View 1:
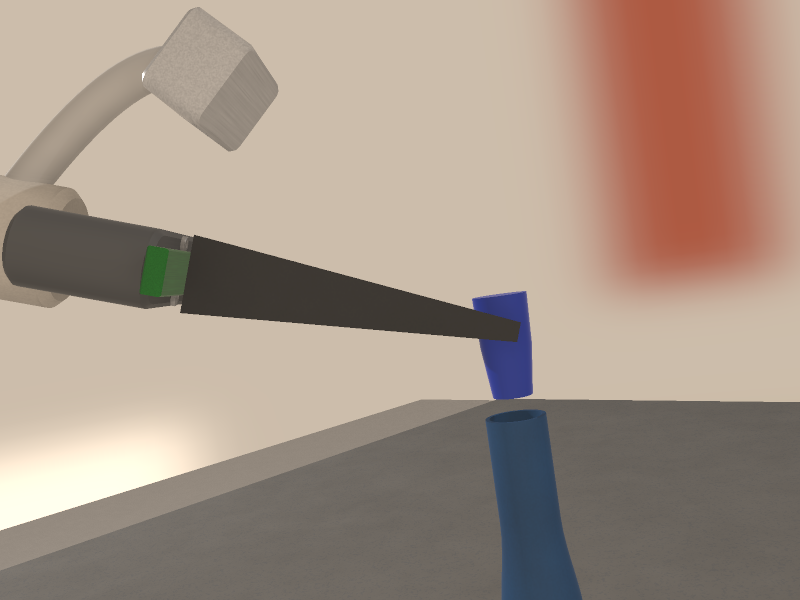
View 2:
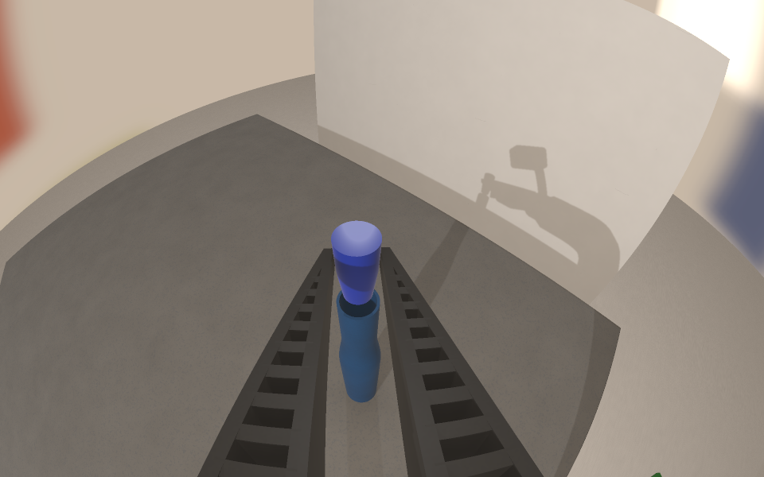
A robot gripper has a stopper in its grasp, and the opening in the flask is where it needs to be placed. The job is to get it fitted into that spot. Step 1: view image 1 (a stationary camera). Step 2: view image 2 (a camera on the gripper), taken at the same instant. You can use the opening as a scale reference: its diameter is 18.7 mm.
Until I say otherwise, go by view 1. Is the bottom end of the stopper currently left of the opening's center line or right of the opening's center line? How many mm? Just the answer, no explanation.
0.1 mm right
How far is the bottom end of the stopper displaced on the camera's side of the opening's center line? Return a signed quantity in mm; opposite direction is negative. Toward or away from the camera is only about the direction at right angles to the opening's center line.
0.0
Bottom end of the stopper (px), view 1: [512, 395]
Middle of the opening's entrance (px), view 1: [515, 416]
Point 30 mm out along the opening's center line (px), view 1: [503, 332]
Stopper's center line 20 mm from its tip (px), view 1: [505, 339]
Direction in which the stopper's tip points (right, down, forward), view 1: [0.14, 0.99, 0.03]
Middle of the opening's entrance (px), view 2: [358, 300]
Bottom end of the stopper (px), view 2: [357, 292]
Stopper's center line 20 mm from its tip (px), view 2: [357, 264]
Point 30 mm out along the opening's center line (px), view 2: [357, 261]
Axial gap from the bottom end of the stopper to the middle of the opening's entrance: 7.4 mm
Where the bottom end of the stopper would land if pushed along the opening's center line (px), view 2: [358, 300]
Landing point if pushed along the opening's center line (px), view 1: [515, 416]
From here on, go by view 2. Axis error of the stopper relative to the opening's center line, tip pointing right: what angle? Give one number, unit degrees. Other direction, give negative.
0
